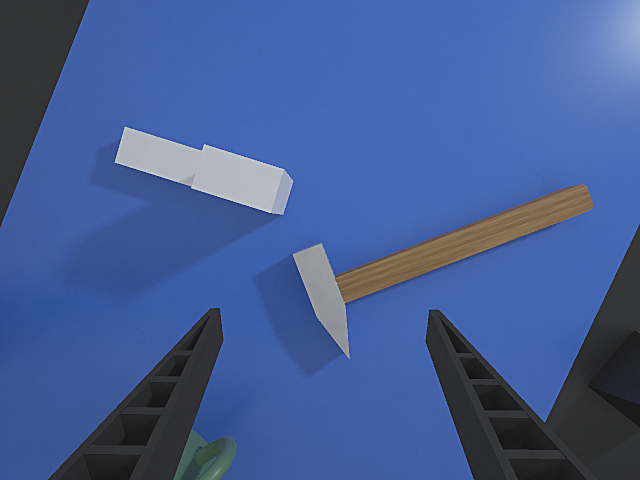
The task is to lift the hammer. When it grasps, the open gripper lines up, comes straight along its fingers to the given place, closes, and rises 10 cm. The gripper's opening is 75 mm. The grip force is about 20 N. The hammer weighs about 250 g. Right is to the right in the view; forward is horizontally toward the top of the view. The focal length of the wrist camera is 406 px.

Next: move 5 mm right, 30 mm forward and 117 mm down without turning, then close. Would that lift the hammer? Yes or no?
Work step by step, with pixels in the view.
Open fingertips: (275, 233) and (390, 234)
Their height above the table: 30 mm
Way in: clear.
Between the pads: nothing. They close 21 mm to the side of it.
Answer: No
